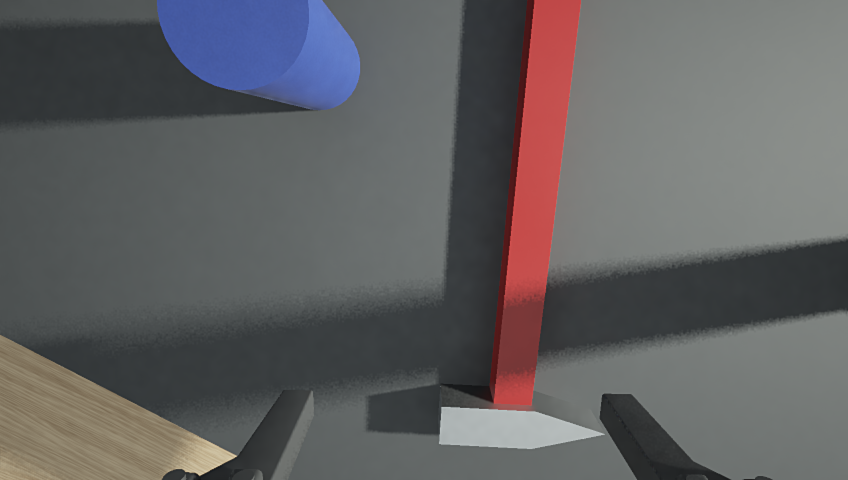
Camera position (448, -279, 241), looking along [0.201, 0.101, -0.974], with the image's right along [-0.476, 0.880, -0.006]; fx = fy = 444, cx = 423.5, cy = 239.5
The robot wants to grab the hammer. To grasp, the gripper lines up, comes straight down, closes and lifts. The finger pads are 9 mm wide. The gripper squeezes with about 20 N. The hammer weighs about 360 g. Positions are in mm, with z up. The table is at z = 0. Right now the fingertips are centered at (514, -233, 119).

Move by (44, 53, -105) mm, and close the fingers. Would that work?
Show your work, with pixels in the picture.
Open fingertips: (410, 396) and (564, 398)
Their height above the table: 15 mm
Way in: clear.
The fingers overlap it by 9 mm from their tips.
Width at the pads: 51 mm
Once gripped, the pads press on it about 5° from head-on.
Weight: about 360 g
Center of mass: (506, 390), 10 mm horizontally from the middle of where it's gripped
The pads can hold that.
Answer: Yes

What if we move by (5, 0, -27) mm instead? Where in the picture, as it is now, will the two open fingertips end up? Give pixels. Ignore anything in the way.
(326, 369) and (565, 372)

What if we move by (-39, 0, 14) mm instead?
(363, 318) and (706, 321)
